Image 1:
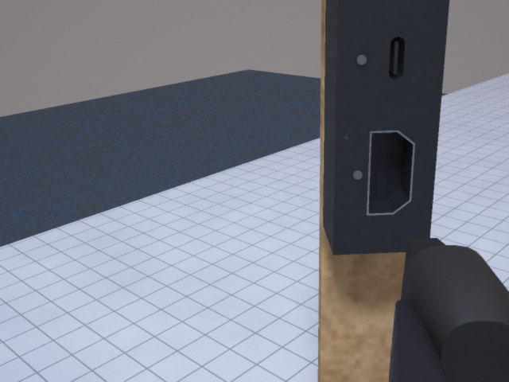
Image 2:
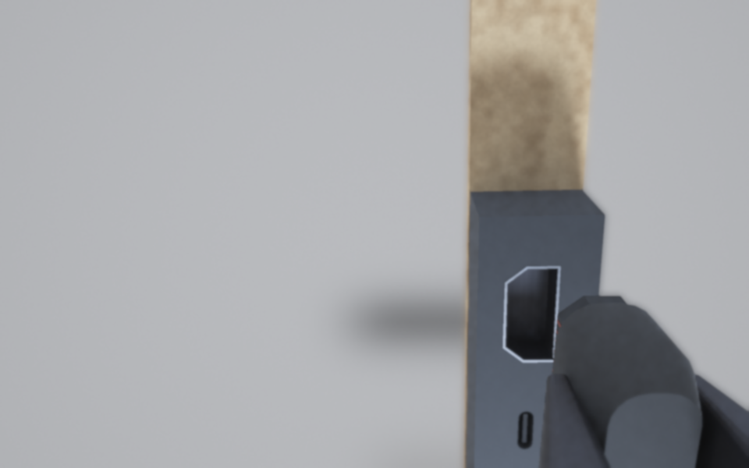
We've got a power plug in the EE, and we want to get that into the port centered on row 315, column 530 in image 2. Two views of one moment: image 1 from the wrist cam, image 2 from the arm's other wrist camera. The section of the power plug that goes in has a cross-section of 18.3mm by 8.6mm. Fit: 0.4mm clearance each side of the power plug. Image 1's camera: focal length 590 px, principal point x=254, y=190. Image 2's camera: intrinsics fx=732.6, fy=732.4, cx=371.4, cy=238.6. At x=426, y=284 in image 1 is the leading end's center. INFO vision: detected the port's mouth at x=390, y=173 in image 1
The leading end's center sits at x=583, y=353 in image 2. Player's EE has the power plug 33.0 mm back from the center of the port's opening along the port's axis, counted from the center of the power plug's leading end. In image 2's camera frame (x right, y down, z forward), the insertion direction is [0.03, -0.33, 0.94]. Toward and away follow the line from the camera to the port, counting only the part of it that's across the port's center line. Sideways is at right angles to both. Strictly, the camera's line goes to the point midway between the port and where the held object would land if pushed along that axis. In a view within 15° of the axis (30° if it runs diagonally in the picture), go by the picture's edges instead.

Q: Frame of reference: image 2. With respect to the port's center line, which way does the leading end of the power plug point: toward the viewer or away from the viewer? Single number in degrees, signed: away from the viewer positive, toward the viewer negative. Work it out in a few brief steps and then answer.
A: Leading end at x=583, y=353
20 mm back along its center line: x=631, y=435
If it were straight, that would be at x=624, y=435
The difference has a component of 2.7 px away from the viewer
At about 7.25 px/mm, that's 2.7 / 7.25 = 0.4 mm
Its back end leans asin(0.4 / 20) = 1° that way, so its leading end points toward the viewer
Answer: -1
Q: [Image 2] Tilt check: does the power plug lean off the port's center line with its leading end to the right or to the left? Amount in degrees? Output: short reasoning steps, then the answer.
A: Leading end at x=583, y=353
20 mm back along its center line: x=631, y=435
If it were straight, that would be at x=624, y=435
The difference has a component of 6.7 px to the right
At about 8.75 px/mm, that's 6.7 / 8.75 = 0.8 mm
Its back end leans asin(0.8 / 20) = 2° that way, so its leading end points to the left
Answer: 2 deg left
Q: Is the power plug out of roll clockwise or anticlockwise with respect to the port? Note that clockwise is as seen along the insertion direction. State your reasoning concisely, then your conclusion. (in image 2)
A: Across its leading end, its midline runs from x=553, y=353 to x=613, y=353
Matched to the port, that would run from x=553, y=354 to x=613, y=352
So it's rolled about 2° clockwise
Answer: Clockwise
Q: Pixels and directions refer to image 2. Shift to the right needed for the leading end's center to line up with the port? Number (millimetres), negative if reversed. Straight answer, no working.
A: -5.1
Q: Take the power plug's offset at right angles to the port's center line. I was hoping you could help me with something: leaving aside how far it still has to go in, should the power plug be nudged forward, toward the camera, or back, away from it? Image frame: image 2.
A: back
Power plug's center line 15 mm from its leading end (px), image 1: x=452, y=333
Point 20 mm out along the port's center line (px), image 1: x=416, y=207
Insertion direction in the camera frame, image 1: [-0.03, -0.35, 0.94]
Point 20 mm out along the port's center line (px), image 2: x=551, y=367
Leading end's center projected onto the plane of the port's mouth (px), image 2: x=540, y=268
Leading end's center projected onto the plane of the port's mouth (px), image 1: x=382, y=212
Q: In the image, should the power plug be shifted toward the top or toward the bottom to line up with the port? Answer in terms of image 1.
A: Toward the top
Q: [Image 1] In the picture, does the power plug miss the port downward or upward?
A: It misses downward in the picture.
